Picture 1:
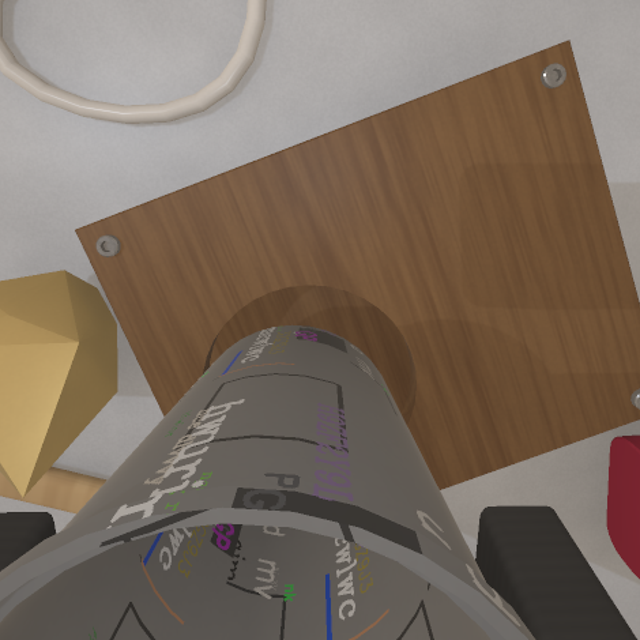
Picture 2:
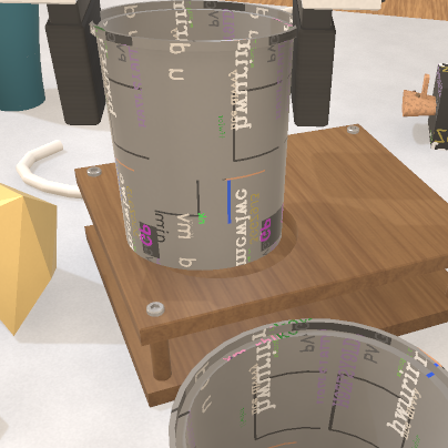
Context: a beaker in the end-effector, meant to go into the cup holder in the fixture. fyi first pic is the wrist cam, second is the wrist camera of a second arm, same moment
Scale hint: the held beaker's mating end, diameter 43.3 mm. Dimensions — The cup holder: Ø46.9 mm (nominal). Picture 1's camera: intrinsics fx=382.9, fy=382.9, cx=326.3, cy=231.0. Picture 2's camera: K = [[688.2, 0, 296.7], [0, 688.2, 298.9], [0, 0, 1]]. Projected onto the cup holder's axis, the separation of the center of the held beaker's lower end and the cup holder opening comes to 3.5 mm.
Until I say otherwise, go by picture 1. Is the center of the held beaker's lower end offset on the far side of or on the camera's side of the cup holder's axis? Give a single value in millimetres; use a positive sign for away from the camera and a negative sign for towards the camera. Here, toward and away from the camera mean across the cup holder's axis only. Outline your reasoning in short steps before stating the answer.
Picture 1: leading end at (293, 427), cup holder at (310, 389)
Picture 2: leading end at (205, 231), cup holder at (218, 229)
Let g be the gap along the axis, d the offset away from picture 1's camera, and s the offset to the right in picture 1
s ≈ -3.1 mm
In picture 1 it looks 7.5 mm out along the axis: 0.51 g + 0.86 d + 0.03 s = 7.5
In picture 2 it looks -0.6 mm out along the axis: 0.83 g - 0.55 d - 0.06 s = -0.6
Solving: g = 3.5 mm, d = 6.7 mm
So: 6.7
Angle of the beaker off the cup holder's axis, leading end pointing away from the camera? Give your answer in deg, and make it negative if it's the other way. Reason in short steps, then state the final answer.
Leading end at (293, 427)
30 mm back along its center line: (277, 545)
If it were straight, that would be at (279, 571)
The difference has a component of 24.1 px towards the camera
At about 6.53 px/mm, that's 24.1 / 6.53 = 3.7 mm
Its tail end leans asin(3.7 / 30) = 7° that way, so its leading end points away from the camera
So: 7
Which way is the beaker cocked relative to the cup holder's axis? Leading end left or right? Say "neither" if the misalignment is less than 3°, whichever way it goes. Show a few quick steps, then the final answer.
Leading end at (293, 427)
30 mm back along its center line: (277, 545)
If it were straight, that would be at (279, 571)
The difference has a component of 3.5 px left
At about 7.49 px/mm, that's 3.5 / 7.49 = 0.5 mm
Its tail end leans asin(0.5 / 30) = 1° that way, so its leading end points right
So: neither
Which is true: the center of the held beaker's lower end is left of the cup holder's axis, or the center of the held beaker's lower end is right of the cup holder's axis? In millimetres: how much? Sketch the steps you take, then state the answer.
Leading end at (293, 427), cup holder at (310, 389)
Gap along the axis ≈ 3.5 mm
Pushed straight in, it lands at (294, 416)
Its miss has a component of 13.9 px left
Scale that way ≈ 4.55 px/mm
Offset = 13.9 / 4.55 = 3.1 mm
So: Left, 3.1 mm
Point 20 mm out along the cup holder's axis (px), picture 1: (307, 454)
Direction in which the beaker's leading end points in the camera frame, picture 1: [-0.02, -0.01, 1.00]
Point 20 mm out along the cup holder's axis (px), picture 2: (216, 168)
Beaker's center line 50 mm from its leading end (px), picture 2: (197, 47)
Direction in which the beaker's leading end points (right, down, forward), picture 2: [-0.03, 0.84, 0.54]
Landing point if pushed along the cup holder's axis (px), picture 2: (205, 242)
